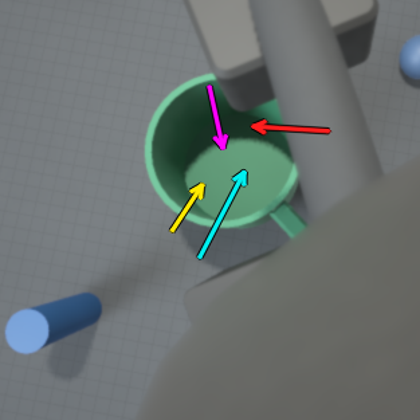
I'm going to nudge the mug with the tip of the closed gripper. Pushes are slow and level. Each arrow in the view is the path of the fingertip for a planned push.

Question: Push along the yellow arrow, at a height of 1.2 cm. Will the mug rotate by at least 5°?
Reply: Yes
